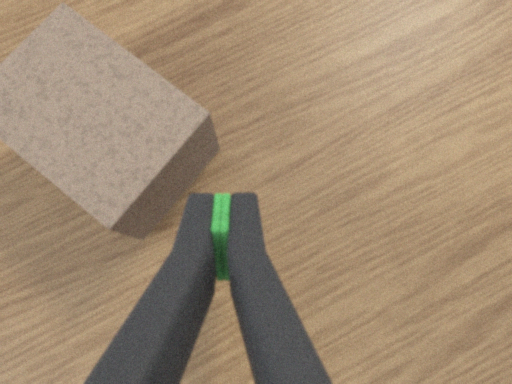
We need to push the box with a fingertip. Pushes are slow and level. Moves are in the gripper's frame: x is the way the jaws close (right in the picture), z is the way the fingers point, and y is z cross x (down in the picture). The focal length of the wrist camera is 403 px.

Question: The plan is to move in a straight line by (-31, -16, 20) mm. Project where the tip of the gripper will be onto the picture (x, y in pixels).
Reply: (134, 147)

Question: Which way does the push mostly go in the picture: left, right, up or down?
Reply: left

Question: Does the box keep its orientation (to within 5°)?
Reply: Yes.

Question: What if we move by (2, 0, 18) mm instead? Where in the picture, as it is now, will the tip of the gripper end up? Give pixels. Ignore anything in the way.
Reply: (233, 186)
